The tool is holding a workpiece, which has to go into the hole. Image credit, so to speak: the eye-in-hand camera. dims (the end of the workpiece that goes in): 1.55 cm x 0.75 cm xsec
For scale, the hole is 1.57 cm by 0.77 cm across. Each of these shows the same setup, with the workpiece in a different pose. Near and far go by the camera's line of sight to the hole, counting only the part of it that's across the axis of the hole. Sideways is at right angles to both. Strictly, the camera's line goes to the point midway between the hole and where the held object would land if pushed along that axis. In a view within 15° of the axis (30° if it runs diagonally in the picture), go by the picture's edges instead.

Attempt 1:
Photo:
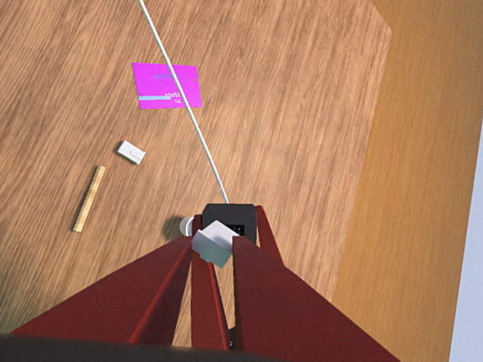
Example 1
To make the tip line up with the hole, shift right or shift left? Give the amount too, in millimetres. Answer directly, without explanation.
right, 2.2 mm
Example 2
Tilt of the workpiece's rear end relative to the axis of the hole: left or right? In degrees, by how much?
left, 12°
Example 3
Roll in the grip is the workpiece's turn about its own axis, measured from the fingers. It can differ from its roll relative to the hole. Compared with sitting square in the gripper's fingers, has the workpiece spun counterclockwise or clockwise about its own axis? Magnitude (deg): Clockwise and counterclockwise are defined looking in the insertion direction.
clockwise, 31°
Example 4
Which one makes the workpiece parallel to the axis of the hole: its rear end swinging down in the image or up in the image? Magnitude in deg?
down, 1°
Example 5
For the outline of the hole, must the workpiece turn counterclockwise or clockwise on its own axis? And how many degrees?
counterclockwise, 31°
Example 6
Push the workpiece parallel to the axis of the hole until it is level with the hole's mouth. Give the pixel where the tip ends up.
[225, 232]

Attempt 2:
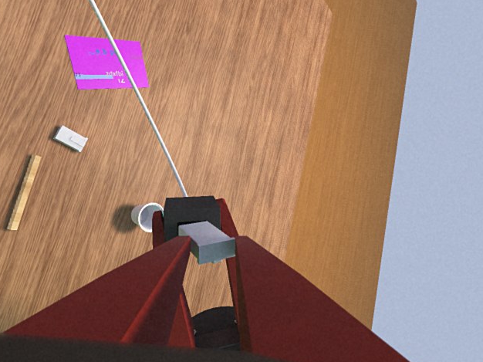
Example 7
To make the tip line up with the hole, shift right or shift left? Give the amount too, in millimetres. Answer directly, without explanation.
left, 0.1 mm
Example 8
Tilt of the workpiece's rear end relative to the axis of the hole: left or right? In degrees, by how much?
right, 19°
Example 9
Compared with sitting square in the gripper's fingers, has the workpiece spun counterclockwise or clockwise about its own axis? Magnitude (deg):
clockwise, 1°
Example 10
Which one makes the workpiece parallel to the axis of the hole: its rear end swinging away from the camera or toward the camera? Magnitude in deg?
toward, 5°
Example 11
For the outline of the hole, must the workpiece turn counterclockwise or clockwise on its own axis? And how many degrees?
counterclockwise, 1°
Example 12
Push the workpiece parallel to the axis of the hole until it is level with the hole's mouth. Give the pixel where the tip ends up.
[193, 228]

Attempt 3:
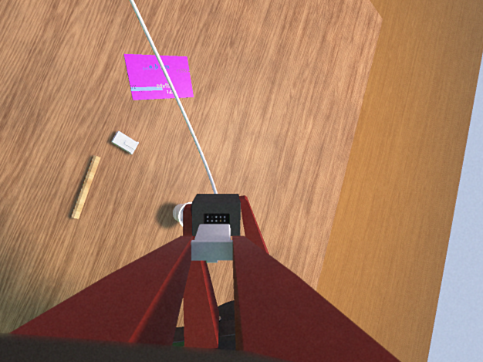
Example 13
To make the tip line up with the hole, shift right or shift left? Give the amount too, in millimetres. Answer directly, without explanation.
0.0 mm
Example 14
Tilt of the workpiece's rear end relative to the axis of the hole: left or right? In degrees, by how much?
0°
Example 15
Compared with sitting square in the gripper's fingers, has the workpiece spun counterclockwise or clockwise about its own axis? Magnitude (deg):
0°
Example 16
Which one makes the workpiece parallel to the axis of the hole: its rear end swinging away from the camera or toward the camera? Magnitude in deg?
0°
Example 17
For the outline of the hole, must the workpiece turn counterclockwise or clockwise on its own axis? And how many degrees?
0°
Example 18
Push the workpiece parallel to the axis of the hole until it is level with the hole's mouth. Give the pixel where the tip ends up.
[216, 219]

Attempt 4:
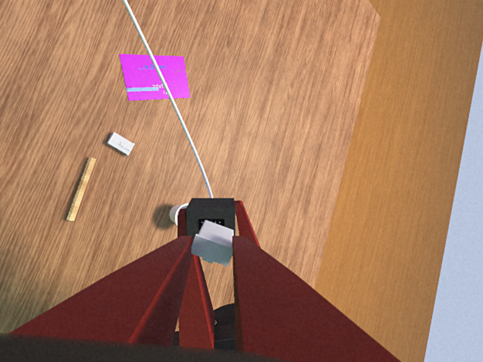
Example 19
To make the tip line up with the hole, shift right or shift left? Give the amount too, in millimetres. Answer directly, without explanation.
left, 3.7 mm
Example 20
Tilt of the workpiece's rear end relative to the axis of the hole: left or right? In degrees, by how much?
left, 3°
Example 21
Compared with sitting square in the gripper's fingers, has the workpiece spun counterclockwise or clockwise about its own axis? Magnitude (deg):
clockwise, 20°
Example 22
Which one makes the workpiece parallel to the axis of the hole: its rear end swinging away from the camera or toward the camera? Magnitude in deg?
0°
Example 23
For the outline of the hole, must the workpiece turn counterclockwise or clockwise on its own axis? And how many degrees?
counterclockwise, 20°
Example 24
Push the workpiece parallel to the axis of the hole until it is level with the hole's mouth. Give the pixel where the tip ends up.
[218, 220]

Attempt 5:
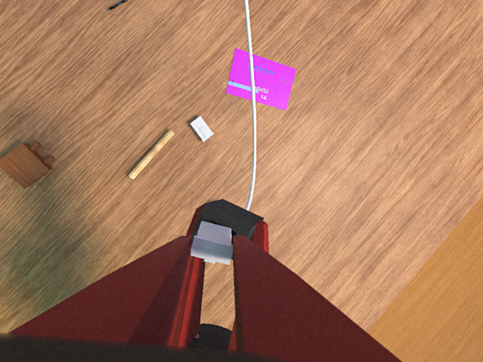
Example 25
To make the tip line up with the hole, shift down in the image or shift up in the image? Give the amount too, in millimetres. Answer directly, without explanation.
down, 2.1 mm
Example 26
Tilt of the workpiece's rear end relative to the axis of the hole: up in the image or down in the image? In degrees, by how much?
down, 15°
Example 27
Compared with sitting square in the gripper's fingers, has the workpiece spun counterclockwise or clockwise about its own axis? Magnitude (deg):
clockwise, 15°
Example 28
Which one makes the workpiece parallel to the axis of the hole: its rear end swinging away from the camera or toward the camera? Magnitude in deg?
away, 13°
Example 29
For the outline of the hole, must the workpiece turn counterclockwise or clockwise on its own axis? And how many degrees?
clockwise, 7°
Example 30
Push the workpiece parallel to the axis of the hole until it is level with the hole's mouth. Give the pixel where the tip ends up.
[216, 230]

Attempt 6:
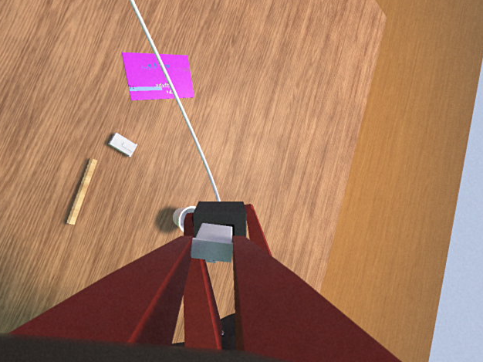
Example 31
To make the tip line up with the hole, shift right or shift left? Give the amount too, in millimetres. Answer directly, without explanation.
right, 1.8 mm
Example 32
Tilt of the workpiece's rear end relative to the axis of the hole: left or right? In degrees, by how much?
left, 2°
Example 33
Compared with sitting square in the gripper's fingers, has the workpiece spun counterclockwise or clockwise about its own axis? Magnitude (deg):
clockwise, 7°
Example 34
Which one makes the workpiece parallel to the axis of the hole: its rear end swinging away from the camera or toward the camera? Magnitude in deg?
0°
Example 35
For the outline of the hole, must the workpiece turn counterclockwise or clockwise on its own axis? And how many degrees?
counterclockwise, 7°
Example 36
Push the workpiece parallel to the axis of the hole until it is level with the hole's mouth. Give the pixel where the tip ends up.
[217, 227]

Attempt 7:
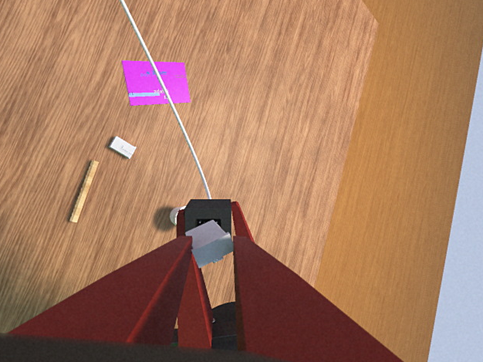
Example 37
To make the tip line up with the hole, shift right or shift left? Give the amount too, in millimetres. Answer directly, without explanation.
right, 2.3 mm
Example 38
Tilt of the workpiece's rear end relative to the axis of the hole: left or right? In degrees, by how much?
right, 15°
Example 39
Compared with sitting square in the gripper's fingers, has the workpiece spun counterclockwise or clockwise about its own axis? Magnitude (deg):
counterclockwise, 21°
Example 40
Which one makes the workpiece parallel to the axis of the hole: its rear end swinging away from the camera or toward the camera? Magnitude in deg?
away, 5°
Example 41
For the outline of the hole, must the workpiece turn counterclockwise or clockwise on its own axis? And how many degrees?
clockwise, 21°
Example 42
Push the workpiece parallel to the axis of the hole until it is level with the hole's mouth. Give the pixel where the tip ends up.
[206, 217]
